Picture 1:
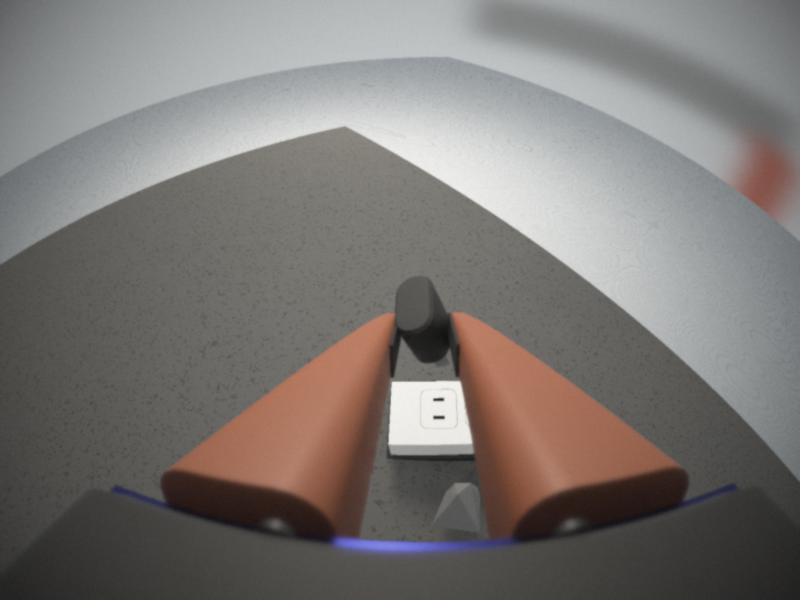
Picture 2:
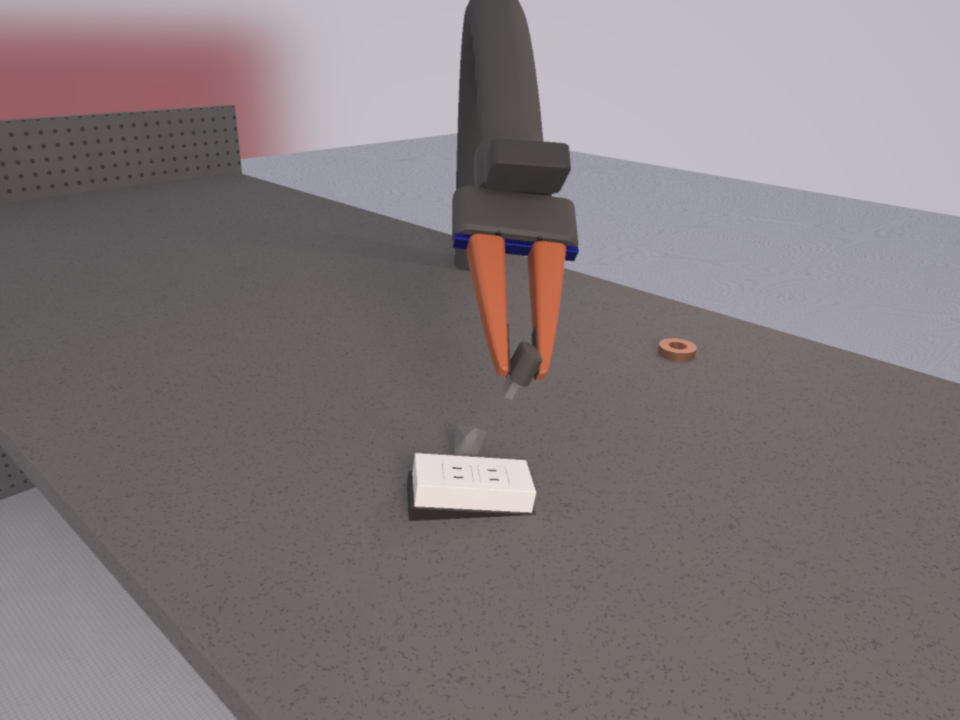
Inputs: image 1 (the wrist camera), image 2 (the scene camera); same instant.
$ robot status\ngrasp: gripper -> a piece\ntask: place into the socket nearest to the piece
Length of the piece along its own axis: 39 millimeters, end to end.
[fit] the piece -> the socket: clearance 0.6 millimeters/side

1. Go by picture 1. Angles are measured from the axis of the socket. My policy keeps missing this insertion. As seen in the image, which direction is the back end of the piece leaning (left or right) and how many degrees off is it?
Left, 19 degrees
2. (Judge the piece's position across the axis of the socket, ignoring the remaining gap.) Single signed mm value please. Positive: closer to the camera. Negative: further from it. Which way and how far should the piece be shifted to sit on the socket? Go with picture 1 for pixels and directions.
-5.0
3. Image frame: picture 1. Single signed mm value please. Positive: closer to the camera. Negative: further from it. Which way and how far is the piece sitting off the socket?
5.0
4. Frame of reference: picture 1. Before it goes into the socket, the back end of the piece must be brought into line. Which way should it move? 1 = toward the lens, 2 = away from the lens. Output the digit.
2
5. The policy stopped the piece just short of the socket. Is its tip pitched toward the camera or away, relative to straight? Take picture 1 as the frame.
Its tip is pitched away from the camera.
